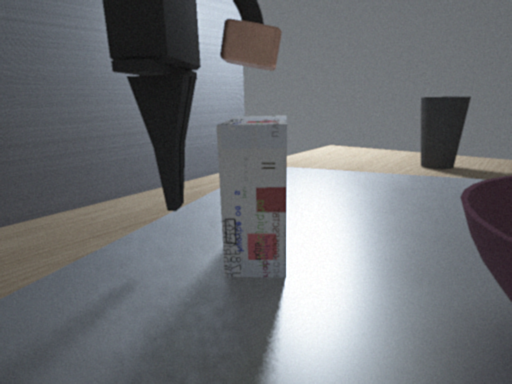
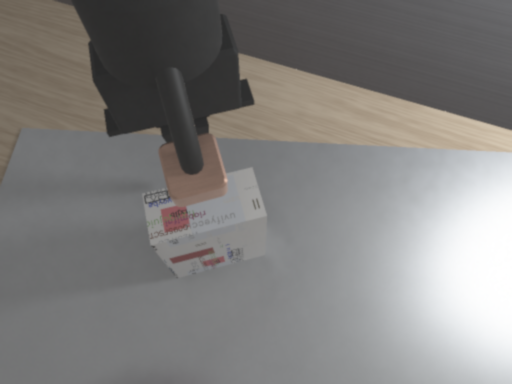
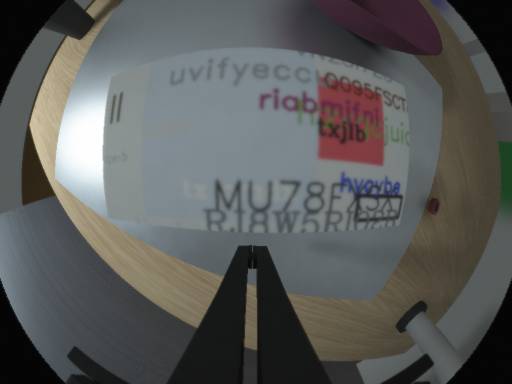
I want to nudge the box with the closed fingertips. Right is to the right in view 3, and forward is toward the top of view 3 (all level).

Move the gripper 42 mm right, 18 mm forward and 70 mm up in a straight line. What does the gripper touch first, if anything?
Nothing
